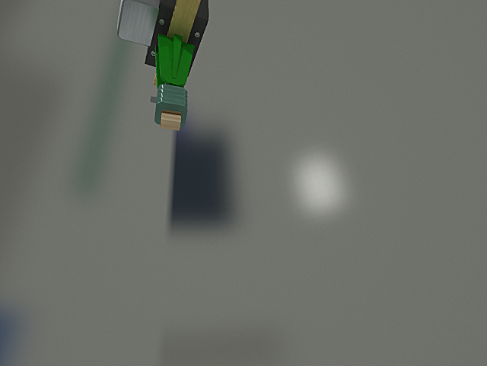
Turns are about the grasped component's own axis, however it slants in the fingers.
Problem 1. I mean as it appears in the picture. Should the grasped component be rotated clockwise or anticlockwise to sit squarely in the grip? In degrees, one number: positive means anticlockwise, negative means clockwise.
-7

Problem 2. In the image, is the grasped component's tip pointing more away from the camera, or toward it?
toward

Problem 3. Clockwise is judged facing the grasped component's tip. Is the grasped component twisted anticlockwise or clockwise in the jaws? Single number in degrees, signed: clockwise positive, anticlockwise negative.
-7

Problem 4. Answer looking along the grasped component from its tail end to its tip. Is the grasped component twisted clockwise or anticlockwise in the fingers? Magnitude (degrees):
clockwise, 7 degrees
